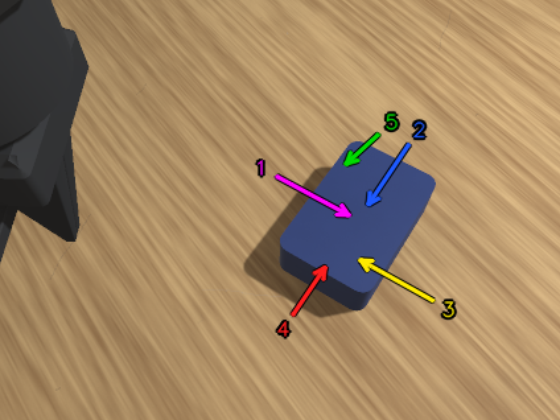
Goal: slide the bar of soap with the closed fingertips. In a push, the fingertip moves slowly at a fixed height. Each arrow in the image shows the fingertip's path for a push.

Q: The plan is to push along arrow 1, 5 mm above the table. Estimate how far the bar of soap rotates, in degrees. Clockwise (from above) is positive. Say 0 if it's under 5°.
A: 9
